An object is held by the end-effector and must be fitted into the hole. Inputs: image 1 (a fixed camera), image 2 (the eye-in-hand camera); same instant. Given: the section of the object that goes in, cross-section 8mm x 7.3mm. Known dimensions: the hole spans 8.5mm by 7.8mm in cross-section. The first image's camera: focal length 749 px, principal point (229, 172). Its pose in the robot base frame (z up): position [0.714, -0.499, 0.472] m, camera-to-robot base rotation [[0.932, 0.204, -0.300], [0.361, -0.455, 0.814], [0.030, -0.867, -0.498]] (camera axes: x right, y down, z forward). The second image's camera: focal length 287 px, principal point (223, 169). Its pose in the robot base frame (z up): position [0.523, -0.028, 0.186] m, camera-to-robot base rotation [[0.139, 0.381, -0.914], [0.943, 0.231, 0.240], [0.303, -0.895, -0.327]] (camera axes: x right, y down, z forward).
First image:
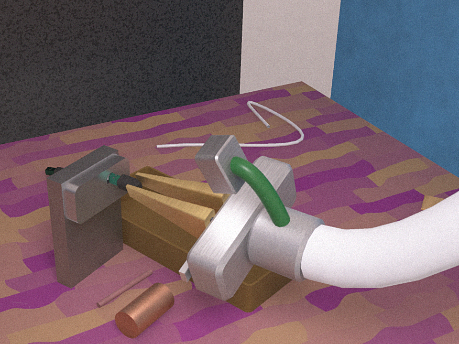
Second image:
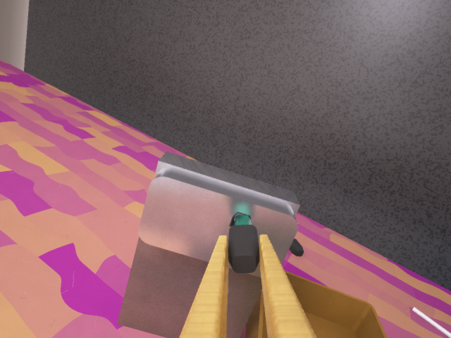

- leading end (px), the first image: (110, 177)
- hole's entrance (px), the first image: (110, 177)
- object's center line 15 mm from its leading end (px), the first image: (123, 182)
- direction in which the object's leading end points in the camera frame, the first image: [-0.84, -0.29, 0.45]
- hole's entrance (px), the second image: (241, 221)
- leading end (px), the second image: (242, 221)
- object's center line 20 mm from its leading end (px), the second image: (243, 245)
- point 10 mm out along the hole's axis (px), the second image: (241, 232)
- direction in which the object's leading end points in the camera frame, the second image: [0.04, -0.33, 0.94]
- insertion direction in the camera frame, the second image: [0.04, -0.33, 0.94]
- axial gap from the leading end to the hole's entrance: 0.1 mm
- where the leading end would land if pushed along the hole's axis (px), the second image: (242, 221)
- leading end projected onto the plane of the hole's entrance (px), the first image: (110, 177)

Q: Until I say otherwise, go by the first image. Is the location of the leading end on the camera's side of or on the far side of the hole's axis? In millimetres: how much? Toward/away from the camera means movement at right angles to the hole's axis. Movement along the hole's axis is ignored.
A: 0.4 mm to the far side

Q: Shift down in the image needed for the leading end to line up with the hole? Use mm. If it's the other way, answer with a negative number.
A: 0.6

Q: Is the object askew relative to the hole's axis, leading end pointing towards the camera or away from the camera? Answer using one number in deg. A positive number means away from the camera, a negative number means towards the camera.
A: 0

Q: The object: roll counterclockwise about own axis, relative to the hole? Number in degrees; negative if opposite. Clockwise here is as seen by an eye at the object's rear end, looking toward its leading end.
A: 21

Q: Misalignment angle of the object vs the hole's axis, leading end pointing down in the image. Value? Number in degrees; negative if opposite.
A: 0

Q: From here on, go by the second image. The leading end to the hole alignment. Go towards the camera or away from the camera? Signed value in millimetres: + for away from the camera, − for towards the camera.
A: -0.1
